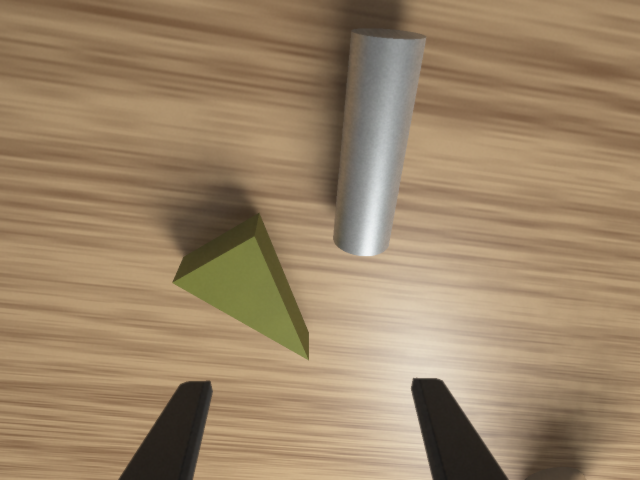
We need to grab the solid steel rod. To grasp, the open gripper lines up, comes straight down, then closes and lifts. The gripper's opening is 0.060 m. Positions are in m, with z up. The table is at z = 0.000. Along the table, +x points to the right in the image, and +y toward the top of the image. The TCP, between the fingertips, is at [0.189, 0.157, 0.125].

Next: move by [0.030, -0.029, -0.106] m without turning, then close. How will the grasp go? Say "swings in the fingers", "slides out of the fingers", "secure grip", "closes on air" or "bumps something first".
closes on air

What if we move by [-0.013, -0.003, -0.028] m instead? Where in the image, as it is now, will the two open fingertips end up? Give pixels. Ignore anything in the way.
[192, 326] and [359, 324]

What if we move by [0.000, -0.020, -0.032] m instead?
[235, 350] and [388, 348]

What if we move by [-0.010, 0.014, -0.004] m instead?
[173, 342] and [380, 339]
